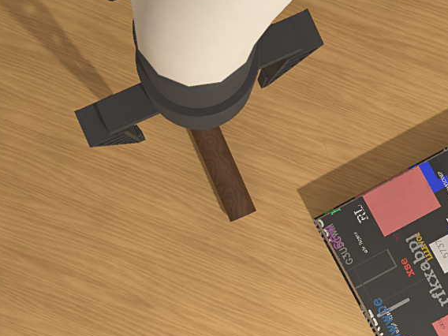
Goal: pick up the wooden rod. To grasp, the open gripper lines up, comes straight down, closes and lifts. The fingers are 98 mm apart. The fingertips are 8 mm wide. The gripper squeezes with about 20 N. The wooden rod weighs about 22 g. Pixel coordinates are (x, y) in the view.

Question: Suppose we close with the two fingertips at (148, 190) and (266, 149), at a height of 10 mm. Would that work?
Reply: Yes
